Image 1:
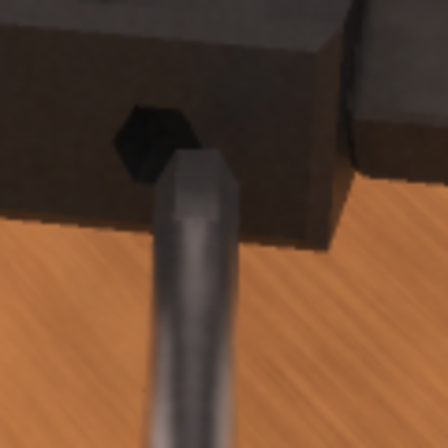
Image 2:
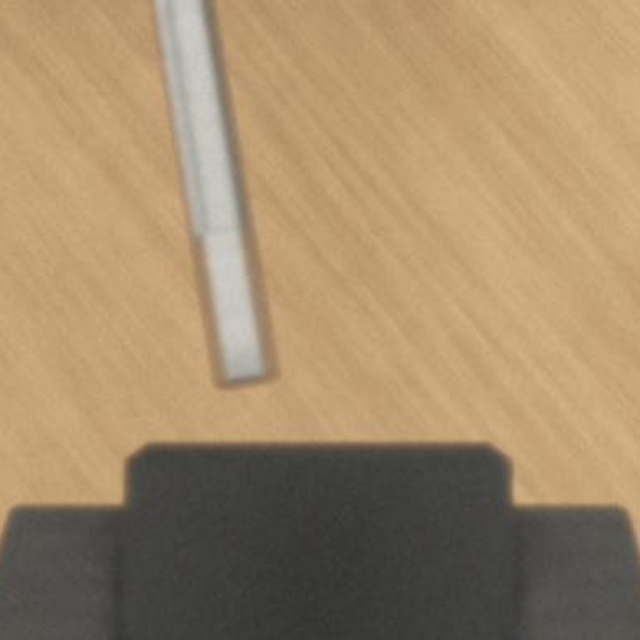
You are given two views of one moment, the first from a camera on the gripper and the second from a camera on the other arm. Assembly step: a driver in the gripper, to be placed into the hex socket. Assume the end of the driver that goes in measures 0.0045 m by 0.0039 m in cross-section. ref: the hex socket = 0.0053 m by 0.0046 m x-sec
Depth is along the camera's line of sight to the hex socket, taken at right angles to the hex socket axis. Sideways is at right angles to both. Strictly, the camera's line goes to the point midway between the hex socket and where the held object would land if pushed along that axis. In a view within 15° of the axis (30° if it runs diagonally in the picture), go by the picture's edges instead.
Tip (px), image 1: (197, 181)
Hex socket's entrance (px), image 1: (157, 146)
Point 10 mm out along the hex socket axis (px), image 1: (120, 224)
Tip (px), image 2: (247, 384)
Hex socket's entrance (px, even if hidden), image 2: (294, 452)
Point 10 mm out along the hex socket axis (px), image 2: (295, 301)
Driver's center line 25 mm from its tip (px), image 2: (186, 24)
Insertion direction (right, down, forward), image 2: [0.00, 0.99, -0.15]
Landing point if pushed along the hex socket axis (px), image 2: (247, 451)
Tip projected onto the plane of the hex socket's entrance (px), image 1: (212, 148)

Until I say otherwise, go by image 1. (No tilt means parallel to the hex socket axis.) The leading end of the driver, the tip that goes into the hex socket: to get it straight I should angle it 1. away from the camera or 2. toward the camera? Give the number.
2

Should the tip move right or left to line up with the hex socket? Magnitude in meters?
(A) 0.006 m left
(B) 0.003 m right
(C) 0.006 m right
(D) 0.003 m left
D

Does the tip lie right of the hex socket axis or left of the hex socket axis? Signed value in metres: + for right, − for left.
0.003

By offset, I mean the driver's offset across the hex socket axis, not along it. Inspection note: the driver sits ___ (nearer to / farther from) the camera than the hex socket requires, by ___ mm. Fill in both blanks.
Nearer to, 1 mm

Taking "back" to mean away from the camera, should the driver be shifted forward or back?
back

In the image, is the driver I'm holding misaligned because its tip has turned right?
No

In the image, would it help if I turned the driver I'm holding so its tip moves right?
Yes

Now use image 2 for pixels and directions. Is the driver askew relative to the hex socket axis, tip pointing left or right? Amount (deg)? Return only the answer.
Right, 10°

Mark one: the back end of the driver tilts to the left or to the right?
left

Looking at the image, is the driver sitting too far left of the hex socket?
Yes
